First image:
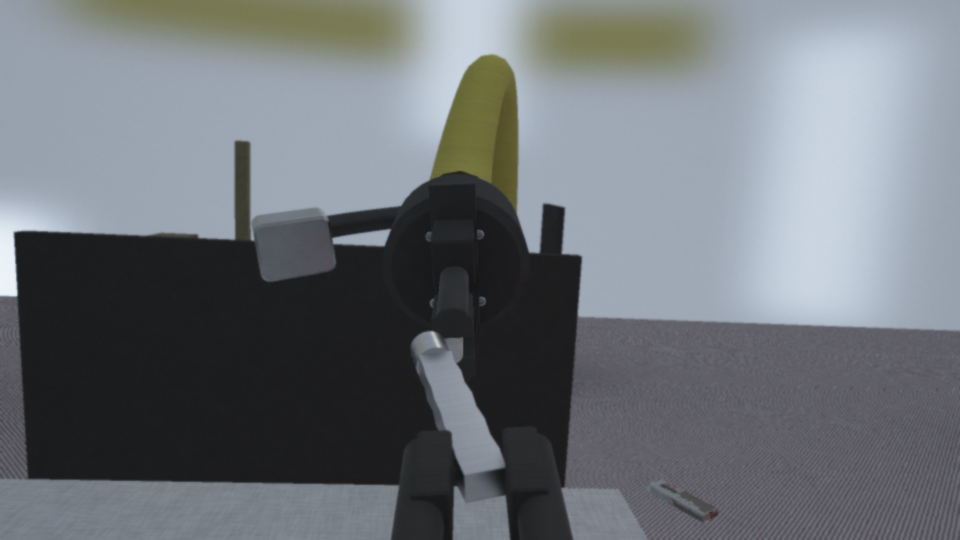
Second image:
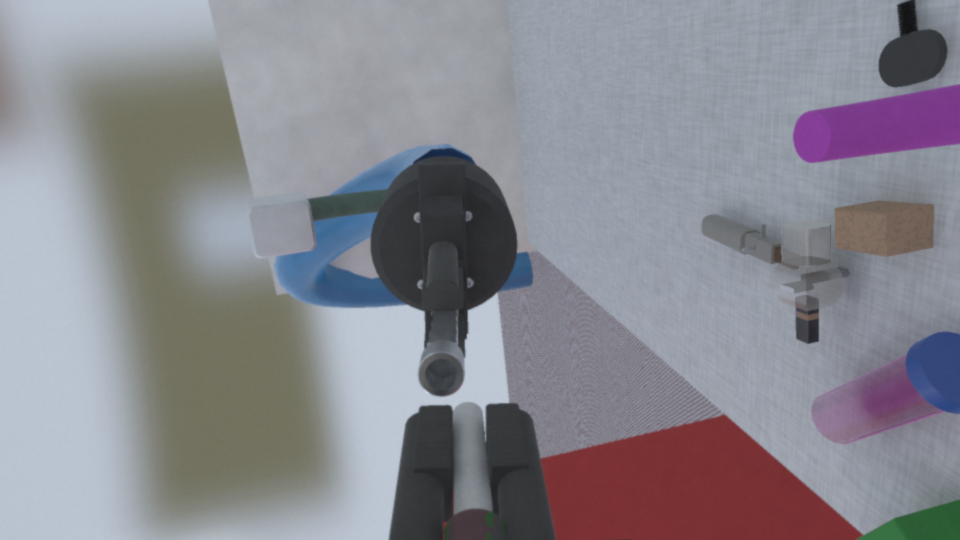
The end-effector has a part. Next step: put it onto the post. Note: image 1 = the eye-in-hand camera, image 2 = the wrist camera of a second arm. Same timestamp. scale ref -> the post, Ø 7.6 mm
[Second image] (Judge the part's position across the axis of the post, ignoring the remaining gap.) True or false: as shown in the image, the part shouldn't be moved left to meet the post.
True
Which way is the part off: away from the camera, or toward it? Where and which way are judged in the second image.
toward
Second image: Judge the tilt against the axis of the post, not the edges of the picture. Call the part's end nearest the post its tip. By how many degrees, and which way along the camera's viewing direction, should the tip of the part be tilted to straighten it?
13° away from the camera
